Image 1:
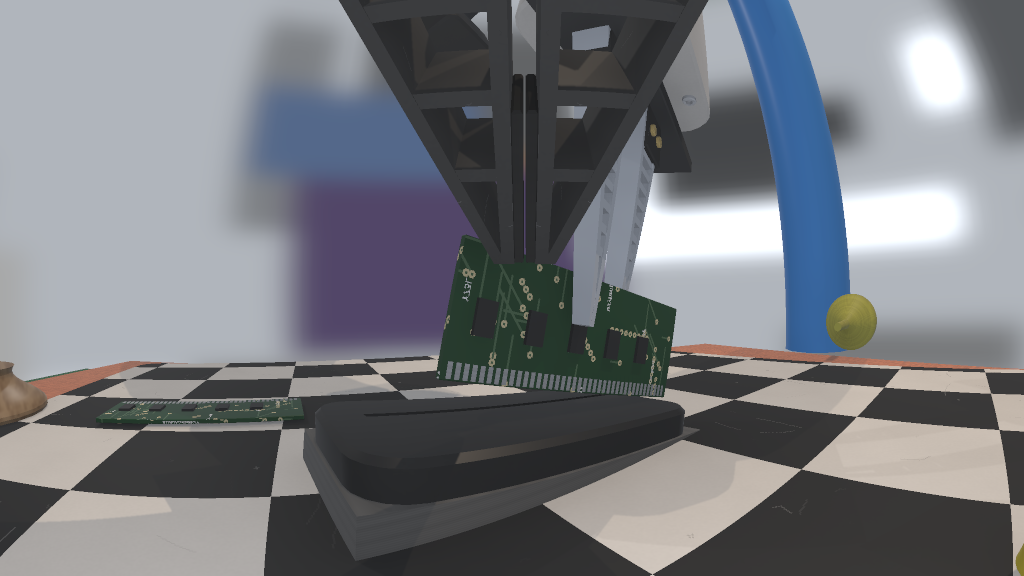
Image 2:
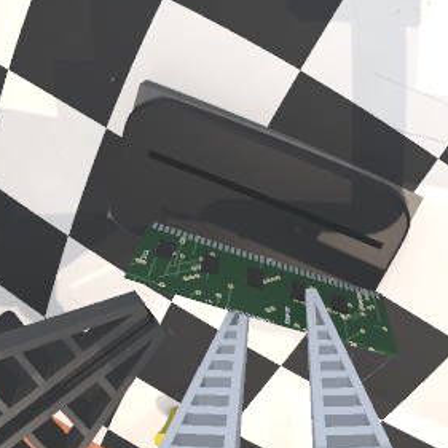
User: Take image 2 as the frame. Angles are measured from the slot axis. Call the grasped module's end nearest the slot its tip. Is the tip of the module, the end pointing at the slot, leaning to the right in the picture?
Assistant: No

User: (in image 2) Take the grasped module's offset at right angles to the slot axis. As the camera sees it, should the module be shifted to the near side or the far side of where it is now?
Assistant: the near side

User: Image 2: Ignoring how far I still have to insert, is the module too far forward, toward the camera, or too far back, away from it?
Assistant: It's too far back.

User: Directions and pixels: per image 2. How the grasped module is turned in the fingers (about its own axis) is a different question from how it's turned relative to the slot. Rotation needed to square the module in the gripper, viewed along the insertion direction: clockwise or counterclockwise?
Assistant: Counterclockwise

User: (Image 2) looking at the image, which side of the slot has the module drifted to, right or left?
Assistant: right

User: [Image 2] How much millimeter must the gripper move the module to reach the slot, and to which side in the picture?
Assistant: 8 mm to the left

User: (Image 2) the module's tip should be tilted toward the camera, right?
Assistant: no
